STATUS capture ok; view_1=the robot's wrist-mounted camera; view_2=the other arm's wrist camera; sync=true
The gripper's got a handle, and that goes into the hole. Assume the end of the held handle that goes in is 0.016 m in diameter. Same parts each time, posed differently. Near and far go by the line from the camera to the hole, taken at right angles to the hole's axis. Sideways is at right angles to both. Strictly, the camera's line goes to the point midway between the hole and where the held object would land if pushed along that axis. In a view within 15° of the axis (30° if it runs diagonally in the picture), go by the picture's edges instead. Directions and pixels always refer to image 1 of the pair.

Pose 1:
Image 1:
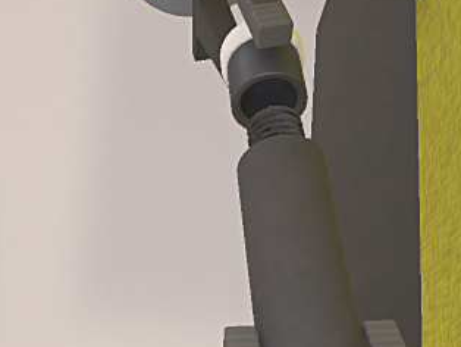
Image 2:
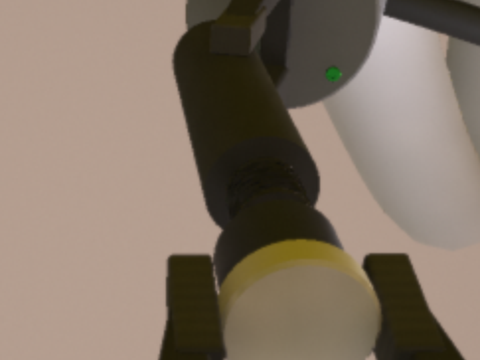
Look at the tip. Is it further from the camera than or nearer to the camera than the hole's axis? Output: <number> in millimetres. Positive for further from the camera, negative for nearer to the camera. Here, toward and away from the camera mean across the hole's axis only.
-1.7
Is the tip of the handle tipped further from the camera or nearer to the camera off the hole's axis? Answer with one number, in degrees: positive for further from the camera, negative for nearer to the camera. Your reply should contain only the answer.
-1
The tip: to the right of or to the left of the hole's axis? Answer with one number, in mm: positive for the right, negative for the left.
+0.4
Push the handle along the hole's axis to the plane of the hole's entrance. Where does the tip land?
(269, 99)
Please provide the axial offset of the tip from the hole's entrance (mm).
11.0

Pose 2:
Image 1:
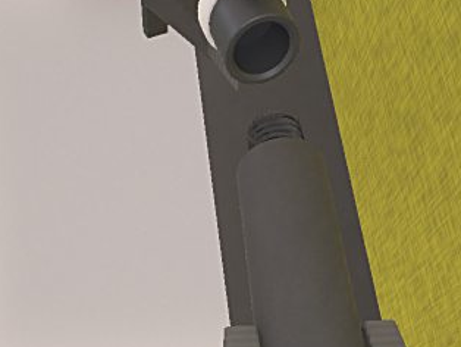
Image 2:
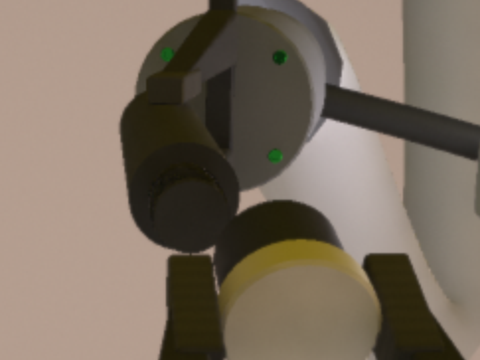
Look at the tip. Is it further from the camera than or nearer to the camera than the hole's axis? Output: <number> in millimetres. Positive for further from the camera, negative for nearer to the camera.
+11.8
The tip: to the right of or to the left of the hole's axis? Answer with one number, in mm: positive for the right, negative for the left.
-7.1
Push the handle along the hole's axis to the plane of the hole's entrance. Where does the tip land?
(255, 92)
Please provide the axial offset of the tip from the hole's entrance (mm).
17.3

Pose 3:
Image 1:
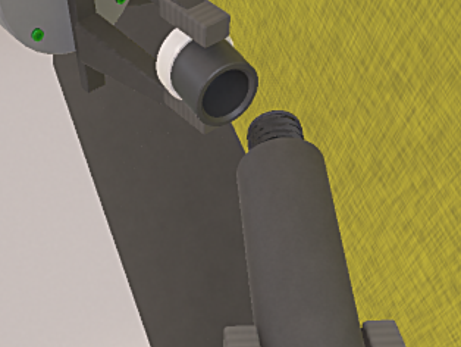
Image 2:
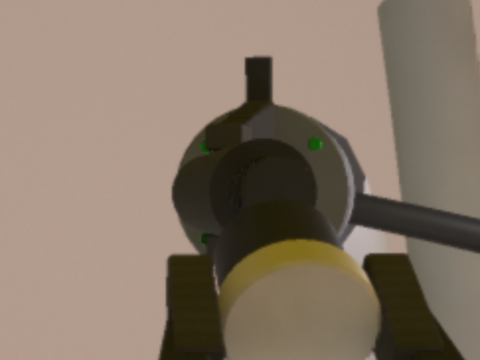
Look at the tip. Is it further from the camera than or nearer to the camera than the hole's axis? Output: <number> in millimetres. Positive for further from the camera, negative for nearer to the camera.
-3.5
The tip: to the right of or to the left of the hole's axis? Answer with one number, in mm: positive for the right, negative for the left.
+3.0
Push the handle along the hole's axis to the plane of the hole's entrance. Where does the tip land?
(229, 83)
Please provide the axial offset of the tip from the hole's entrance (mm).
24.8

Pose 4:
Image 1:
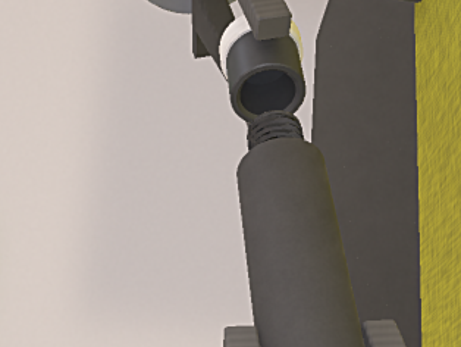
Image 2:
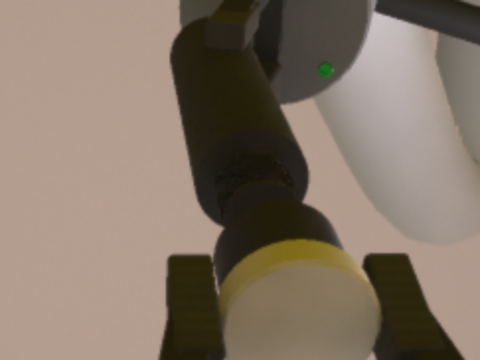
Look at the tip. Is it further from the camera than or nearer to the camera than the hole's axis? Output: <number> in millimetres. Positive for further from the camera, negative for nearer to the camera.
0.0
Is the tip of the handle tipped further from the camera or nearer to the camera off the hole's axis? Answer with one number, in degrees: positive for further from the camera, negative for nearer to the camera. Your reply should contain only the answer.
0
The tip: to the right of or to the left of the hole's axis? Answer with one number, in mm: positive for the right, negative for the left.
0.0
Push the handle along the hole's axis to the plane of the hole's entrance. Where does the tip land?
(268, 96)
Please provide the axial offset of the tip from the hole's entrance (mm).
14.7

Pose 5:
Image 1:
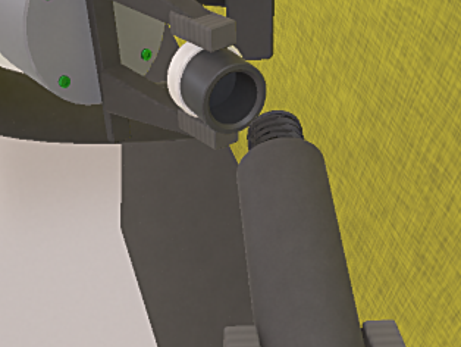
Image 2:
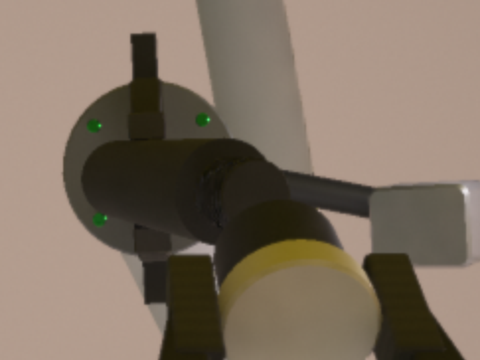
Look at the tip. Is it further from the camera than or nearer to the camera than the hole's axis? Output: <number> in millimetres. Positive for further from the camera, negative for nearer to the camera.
+0.1
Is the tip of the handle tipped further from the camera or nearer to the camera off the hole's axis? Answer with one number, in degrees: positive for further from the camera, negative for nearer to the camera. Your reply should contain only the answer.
+5
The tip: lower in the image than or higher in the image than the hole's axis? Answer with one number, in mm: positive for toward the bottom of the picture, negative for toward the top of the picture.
-0.1
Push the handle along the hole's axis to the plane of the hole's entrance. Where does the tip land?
(235, 100)
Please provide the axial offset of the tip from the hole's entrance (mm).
23.6
